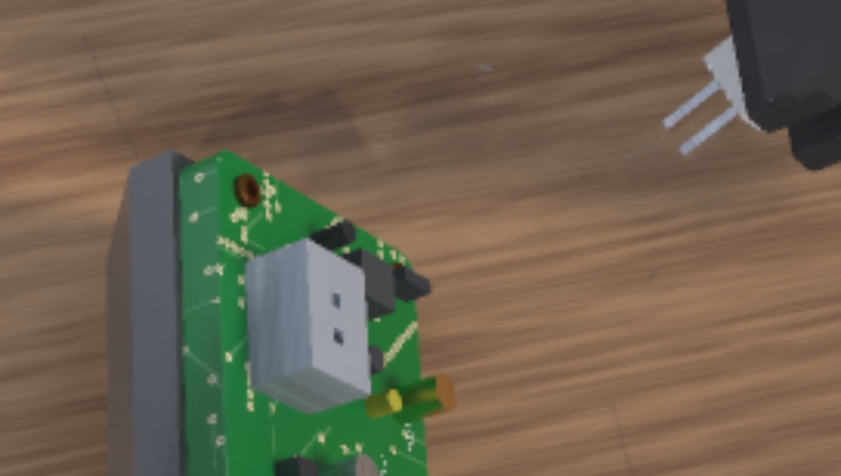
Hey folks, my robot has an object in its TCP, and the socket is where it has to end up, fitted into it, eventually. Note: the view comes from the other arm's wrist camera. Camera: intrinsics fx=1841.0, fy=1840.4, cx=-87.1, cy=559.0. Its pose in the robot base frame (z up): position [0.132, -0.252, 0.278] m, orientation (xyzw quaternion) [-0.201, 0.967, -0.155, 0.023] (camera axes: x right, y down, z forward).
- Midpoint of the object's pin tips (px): (676,140)
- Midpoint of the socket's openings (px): (338,316)
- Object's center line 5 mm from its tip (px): (708,115)
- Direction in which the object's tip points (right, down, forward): [-0.60, 0.53, 0.60]
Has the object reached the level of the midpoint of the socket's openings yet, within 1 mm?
No
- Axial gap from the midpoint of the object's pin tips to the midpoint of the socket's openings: 31.2 mm
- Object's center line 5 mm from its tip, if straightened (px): (713,126)
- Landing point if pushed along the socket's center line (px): (466,221)
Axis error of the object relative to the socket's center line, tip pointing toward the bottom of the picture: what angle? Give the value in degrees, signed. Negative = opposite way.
18.7
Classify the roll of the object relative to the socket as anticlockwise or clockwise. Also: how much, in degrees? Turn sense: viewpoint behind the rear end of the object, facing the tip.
Hard to tell from this view: somewhere between 7.0° clockwise and 21.0° anticlockwise. A closer look or another angle would help.
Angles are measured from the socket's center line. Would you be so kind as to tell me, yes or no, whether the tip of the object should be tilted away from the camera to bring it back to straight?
Yes
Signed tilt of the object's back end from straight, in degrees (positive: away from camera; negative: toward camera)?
+6.9°
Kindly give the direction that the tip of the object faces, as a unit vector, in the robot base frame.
[0.41, 0.53, -0.74]
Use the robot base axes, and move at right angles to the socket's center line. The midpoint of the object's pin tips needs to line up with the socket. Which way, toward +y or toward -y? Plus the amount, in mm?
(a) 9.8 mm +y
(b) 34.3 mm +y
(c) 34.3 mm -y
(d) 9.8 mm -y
b
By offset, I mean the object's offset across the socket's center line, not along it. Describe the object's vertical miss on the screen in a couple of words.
Too far up
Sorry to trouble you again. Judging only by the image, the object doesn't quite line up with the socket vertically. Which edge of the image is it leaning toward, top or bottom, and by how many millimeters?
Top, 6.1 mm
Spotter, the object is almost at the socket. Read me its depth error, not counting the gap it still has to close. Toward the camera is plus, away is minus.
-42.7 mm
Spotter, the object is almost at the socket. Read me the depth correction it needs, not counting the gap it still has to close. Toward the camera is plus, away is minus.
+42.7 mm
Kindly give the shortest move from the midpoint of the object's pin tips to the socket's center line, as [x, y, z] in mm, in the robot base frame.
[13.3, 34.3, 22.6]
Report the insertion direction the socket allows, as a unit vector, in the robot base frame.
[0.62, 0.25, -0.74]
